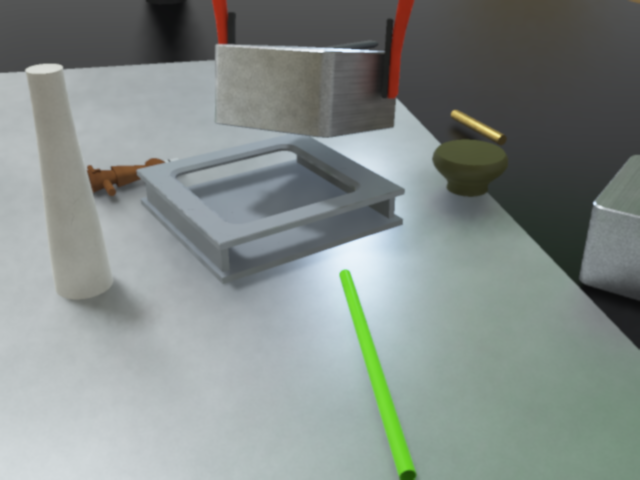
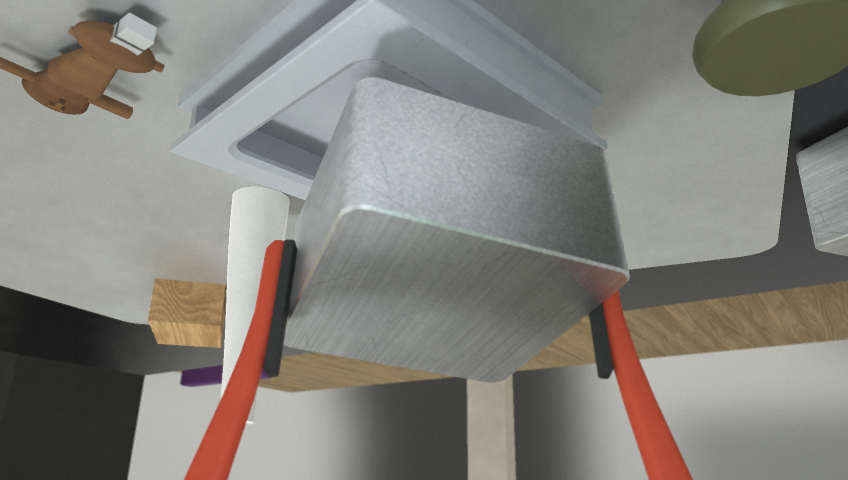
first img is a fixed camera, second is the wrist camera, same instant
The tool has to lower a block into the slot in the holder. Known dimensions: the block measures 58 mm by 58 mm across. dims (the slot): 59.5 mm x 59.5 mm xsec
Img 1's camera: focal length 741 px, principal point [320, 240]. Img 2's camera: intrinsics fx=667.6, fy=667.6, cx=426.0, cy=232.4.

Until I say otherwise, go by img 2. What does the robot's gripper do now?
Tilt the block's tail end 14° farther from the camera, pivoting on its leading end. Roll it 23° clockwise, as seen from its tail end. Move the block 14.6 mm left and 16.9 mm farther from the camera. Then push it straight in.
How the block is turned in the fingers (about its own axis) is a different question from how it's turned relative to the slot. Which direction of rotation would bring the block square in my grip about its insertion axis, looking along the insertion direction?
Counterclockwise
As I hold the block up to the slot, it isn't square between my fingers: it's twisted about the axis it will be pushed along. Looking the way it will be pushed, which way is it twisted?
Clockwise
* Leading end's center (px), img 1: [306, 125]
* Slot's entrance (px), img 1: [263, 179]
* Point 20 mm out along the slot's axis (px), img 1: [261, 135]
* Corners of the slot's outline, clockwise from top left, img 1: [170, 171], [287, 143], [361, 187], [233, 224]
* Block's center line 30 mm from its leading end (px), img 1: [309, 53]
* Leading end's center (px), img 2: [439, 194]
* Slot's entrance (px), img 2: [383, 153]
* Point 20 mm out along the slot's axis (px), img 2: [380, 221]
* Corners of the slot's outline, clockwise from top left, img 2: [228, 152], [369, 58], [538, 154], [391, 214]
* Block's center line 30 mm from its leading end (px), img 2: [439, 304]
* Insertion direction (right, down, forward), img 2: [0.01, -0.93, 0.37]
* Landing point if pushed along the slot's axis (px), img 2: [440, 122]
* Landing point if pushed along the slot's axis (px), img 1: [306, 167]
